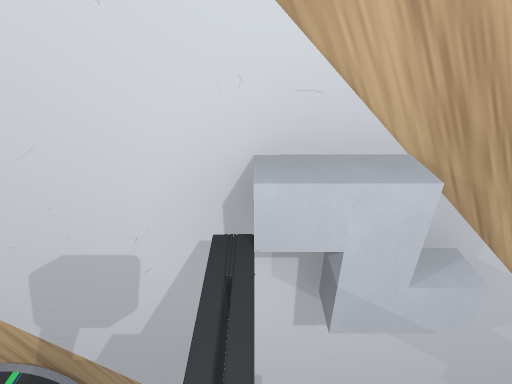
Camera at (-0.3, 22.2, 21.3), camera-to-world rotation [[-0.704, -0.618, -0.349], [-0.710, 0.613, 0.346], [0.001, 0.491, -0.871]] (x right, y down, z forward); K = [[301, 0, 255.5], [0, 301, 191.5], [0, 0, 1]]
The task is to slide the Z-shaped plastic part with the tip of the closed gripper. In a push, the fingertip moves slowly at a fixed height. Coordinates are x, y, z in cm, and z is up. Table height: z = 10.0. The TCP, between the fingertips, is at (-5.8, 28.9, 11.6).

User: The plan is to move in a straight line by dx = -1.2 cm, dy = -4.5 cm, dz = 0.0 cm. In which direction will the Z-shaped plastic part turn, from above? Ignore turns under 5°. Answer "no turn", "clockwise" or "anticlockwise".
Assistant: clockwise

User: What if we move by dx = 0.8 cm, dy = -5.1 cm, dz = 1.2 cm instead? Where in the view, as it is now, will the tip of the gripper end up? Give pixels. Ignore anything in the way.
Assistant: (323, 179)

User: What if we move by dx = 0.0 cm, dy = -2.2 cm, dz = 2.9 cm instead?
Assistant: (277, 281)

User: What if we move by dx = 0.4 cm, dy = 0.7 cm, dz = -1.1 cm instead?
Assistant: (218, 243)

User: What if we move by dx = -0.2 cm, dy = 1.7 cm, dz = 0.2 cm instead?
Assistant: (210, 280)
